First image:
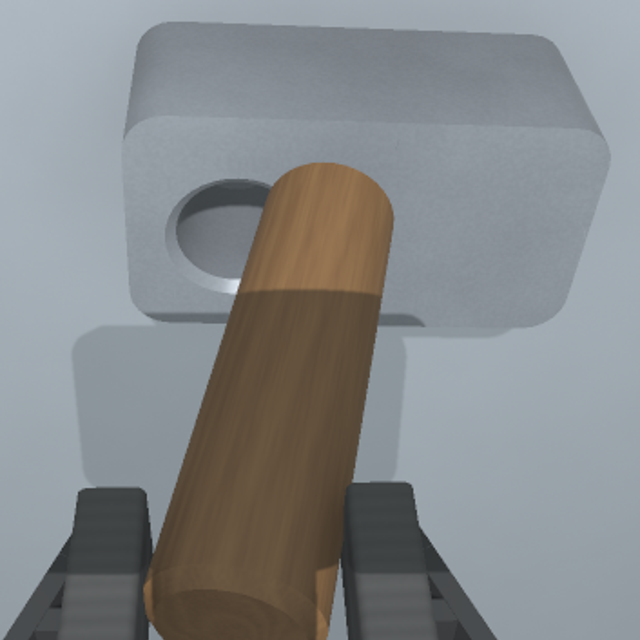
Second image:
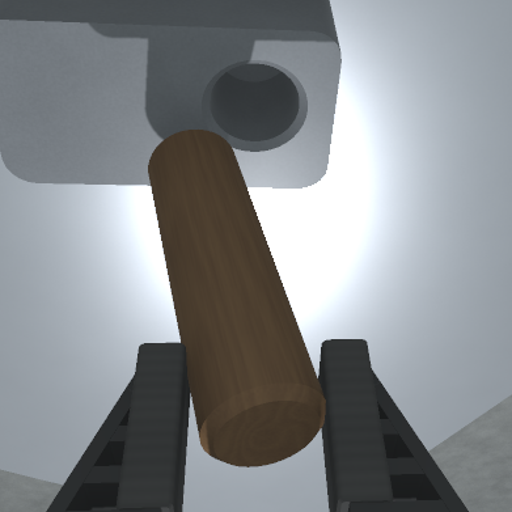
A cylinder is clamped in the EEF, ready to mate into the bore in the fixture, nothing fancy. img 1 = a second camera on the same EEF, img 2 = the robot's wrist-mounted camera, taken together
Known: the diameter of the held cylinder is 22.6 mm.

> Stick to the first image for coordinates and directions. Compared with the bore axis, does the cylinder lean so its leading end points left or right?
Right

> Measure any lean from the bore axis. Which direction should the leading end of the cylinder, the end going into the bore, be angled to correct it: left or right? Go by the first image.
left

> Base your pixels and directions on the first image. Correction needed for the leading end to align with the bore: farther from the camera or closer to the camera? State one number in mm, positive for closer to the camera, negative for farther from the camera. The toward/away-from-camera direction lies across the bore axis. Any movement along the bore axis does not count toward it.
-10.6

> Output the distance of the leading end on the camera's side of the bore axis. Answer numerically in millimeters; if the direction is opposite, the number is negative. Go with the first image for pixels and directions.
10.6

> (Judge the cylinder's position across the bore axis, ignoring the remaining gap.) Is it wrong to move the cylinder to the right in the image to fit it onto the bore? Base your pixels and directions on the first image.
Yes

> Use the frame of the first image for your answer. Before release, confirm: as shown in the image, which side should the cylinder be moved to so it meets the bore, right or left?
Left

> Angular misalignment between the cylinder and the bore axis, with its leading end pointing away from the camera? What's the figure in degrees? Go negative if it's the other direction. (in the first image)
-1.0
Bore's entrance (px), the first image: (237, 238)
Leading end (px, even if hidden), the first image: (330, 209)
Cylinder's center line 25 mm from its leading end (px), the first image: (308, 304)
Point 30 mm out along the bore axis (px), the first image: (237, 348)
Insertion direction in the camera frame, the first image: [-0.04, -0.67, 0.74]
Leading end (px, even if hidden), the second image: (191, 163)
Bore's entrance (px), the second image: (254, 108)
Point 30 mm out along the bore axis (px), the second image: (256, 180)
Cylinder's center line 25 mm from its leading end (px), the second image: (208, 223)
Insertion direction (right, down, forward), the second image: [-0.04, -0.67, 0.74]
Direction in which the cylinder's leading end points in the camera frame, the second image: [-0.25, -0.63, 0.73]
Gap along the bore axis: 7.3 mm
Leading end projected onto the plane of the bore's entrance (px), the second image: (193, 146)
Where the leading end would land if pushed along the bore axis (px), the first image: (327, 186)

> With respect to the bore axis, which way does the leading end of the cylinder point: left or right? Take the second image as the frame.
Left

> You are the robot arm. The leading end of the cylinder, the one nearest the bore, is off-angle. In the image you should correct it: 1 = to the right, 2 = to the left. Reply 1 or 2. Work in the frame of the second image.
1

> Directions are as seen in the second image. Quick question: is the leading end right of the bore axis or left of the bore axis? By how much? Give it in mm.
15.6 mm left

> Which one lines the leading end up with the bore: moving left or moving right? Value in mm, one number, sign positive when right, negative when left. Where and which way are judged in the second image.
15.6
